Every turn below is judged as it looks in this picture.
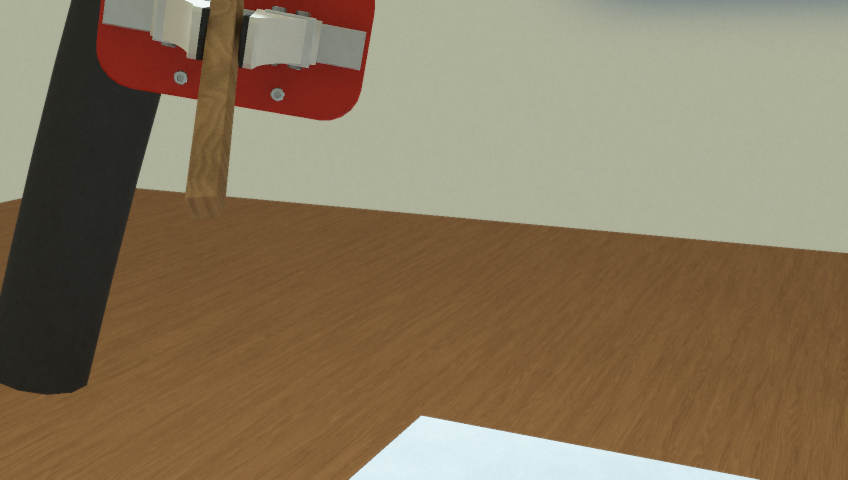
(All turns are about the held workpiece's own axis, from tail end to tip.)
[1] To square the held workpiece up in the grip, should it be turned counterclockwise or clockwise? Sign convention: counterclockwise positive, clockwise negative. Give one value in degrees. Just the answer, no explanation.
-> -16
